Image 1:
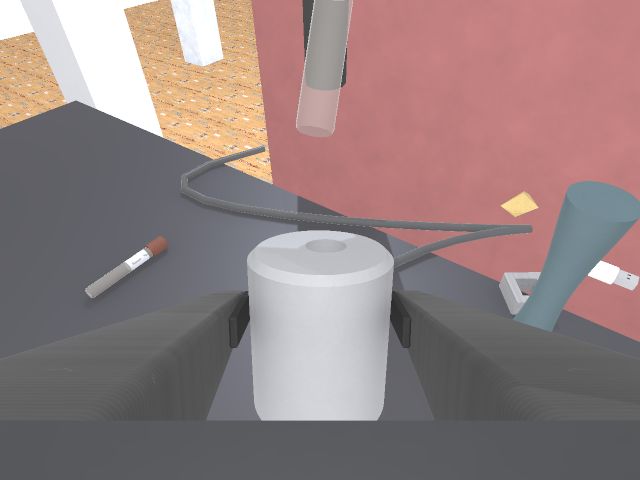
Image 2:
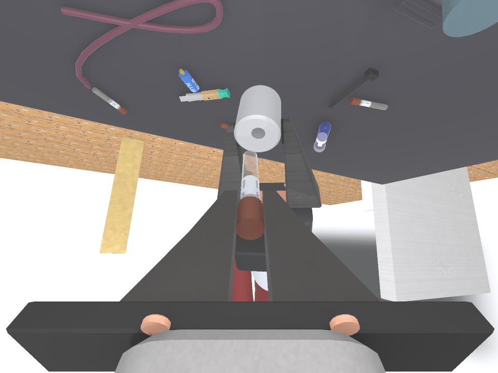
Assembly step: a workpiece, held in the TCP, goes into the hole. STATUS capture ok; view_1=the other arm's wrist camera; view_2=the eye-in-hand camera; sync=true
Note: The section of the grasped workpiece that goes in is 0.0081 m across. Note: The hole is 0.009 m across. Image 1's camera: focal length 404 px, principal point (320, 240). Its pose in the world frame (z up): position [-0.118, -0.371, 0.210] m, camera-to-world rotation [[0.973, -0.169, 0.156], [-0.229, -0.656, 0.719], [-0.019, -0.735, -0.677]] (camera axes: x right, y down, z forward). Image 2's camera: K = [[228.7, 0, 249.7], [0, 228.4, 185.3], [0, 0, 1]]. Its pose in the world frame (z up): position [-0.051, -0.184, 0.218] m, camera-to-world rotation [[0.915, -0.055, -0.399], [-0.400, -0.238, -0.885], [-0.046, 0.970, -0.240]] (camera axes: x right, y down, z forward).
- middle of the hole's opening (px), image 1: (325, 245)
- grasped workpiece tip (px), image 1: (314, 131)
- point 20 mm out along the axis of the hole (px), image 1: (327, 152)
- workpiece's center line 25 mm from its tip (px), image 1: (331, 13)
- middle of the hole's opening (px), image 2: (258, 133)
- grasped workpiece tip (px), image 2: (250, 155)
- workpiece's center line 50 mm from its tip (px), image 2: (250, 208)
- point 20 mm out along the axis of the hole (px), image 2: (256, 155)
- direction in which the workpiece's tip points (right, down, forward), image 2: [0.00, -0.52, 0.85]
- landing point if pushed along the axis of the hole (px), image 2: (253, 129)
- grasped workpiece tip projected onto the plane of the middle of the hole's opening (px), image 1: (313, 240)
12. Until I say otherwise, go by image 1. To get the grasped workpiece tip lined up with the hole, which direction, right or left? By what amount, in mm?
right, 3 mm
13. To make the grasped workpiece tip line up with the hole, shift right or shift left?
right
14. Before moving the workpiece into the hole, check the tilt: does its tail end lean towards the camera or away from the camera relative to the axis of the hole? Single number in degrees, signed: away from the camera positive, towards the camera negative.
19
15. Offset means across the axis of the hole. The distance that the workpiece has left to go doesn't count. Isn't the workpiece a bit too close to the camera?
No
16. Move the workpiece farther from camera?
No
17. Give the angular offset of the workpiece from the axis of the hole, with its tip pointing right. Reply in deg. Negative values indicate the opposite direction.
-8
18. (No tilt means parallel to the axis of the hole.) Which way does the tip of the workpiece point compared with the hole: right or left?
Left
